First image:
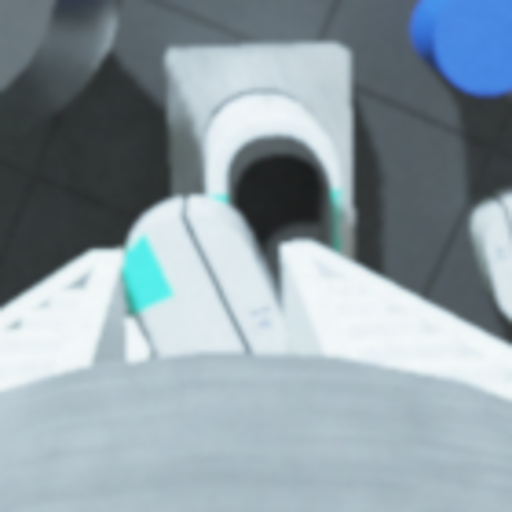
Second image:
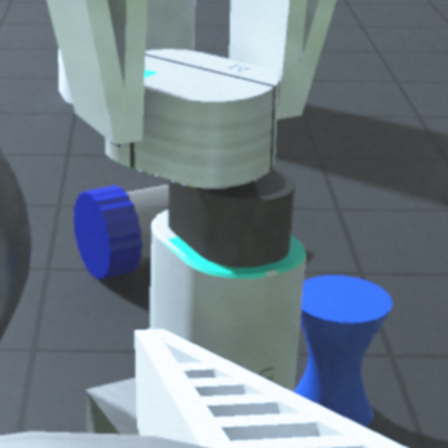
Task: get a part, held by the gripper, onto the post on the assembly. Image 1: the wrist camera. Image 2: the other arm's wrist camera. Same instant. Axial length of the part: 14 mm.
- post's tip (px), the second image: (230,172)
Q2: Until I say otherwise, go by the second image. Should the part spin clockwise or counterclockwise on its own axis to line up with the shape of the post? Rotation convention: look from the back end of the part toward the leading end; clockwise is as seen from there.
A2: clockwise
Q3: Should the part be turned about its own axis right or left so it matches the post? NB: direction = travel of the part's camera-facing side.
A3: left
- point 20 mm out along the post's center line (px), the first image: (290,253)
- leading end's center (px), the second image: (188,156)
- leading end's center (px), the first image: (205,287)
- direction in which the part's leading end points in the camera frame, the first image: [-0.05, -0.18, 0.98]
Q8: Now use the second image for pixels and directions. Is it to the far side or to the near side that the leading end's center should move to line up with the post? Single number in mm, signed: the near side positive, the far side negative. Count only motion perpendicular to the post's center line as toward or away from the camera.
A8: -13.2
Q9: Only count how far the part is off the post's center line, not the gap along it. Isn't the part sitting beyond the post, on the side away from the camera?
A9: No
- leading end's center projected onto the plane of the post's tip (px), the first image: (205,274)
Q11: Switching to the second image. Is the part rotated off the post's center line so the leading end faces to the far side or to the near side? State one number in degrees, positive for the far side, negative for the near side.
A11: 1
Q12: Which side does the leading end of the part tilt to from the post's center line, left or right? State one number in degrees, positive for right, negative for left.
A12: 2
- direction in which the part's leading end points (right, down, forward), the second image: [0.03, 0.88, 0.47]
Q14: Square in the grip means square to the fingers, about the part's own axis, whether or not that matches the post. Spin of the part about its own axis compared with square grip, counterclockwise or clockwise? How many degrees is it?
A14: 23 degrees counterclockwise
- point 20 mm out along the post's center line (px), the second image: (236,64)
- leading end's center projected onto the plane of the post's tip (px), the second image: (187,199)
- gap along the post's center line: 7.9 mm
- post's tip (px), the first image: (281,224)
